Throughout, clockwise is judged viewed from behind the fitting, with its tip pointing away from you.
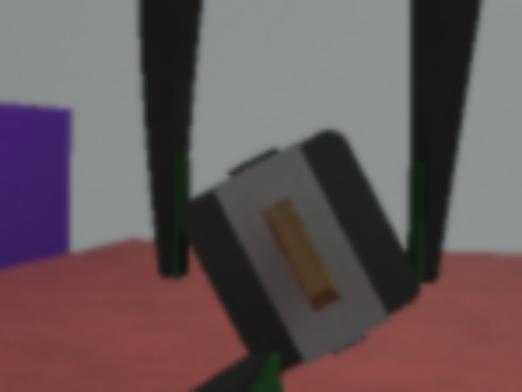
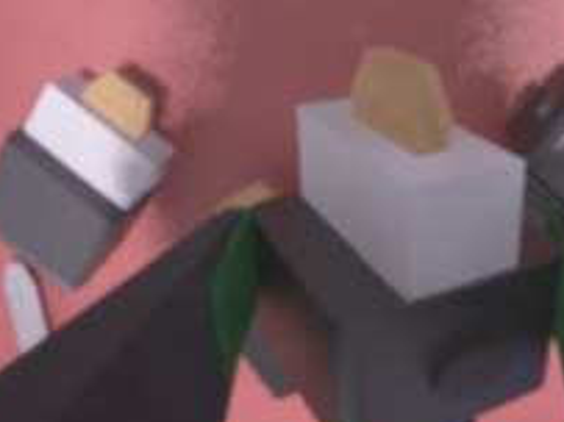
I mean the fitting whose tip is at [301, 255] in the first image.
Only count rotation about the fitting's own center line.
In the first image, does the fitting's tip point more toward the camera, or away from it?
toward
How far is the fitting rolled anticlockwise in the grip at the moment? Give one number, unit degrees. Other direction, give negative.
-29
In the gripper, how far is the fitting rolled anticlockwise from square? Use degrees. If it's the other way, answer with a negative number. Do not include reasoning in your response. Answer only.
-29
